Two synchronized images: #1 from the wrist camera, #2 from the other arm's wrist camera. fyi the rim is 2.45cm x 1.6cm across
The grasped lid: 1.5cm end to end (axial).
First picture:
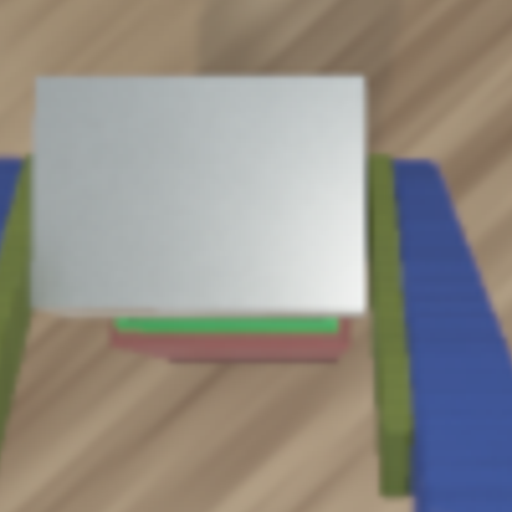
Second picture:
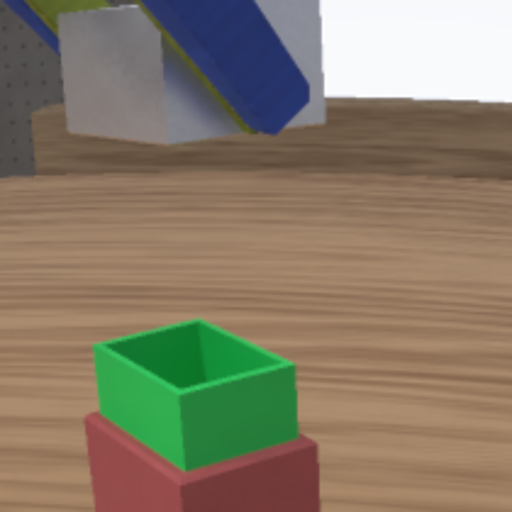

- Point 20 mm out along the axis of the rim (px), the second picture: (179, 199)
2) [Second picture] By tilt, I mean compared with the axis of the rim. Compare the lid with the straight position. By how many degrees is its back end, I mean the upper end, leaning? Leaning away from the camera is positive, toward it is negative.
+3°
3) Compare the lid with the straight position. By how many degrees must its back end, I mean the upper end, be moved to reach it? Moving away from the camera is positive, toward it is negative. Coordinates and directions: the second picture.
-3°
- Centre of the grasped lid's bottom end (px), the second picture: (190, 127)
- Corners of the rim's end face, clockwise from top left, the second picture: (92, 344), (199, 317), (295, 364), (178, 395)
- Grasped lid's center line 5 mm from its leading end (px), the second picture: (187, 87)
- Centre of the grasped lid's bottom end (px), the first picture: (215, 211)
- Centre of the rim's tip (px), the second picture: (189, 353)
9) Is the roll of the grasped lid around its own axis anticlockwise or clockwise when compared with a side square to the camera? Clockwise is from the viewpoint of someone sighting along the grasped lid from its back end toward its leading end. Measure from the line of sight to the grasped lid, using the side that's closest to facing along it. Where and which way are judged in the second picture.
Anticlockwise
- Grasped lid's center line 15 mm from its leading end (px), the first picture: (197, 192)
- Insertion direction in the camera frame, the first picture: [0.00, 0.11, 0.99]
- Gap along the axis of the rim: 29 mm
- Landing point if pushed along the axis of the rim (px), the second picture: (203, 350)
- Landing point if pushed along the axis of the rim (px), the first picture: (228, 238)
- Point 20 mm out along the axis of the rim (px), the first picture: (218, 239)
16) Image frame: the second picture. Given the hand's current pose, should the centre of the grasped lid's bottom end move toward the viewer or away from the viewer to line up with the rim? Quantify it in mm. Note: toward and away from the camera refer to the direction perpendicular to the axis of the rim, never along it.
Toward, 1 mm
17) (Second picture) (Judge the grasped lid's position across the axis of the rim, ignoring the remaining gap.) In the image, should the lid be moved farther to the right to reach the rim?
No
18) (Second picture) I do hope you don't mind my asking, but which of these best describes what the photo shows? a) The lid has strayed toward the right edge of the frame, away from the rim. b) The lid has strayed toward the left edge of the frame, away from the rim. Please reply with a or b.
a
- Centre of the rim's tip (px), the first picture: (227, 255)
